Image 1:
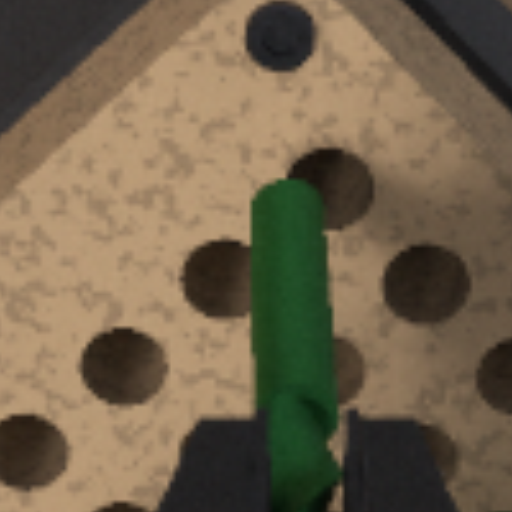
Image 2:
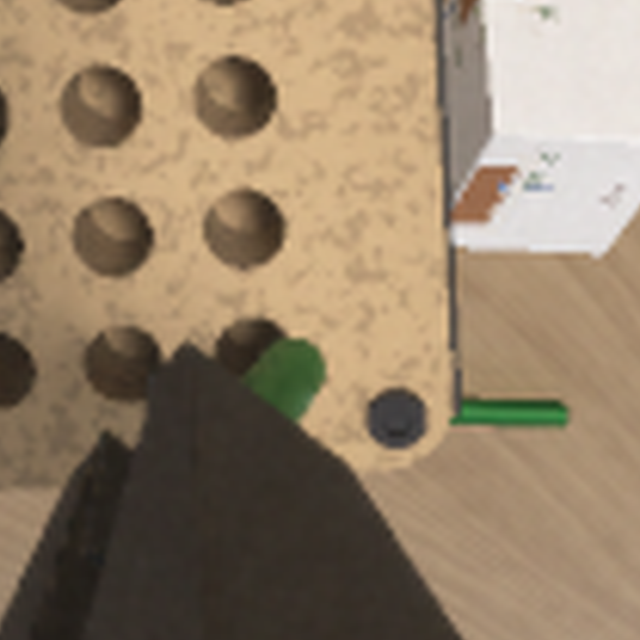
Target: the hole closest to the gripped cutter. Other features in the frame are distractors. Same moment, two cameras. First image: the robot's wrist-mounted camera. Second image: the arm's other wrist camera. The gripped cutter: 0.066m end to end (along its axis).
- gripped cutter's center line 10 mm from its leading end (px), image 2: [278, 391]
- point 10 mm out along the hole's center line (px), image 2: [250, 386]
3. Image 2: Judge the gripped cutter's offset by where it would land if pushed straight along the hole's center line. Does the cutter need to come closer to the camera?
No.
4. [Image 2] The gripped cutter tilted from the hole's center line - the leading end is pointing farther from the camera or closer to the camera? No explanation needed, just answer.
farther
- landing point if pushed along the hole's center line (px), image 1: [287, 165]
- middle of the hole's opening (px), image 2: [253, 356]
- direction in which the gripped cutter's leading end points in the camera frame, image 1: [-0.03, -0.48, 0.87]
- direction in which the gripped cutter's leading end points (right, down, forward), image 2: [0.19, -0.18, 0.96]
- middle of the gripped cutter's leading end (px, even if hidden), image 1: [287, 206]
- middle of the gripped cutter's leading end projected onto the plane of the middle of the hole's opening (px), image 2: [296, 342]
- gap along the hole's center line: 9.0 mm
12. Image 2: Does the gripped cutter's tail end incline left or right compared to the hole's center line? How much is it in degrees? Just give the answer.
8 degrees left
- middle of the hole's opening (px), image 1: [329, 189]
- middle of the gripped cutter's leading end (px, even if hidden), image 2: [294, 368]
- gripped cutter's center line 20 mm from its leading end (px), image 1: [293, 346]
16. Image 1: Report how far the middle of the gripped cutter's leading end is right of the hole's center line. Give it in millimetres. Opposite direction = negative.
-3.6
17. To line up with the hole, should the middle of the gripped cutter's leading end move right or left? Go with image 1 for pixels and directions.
right
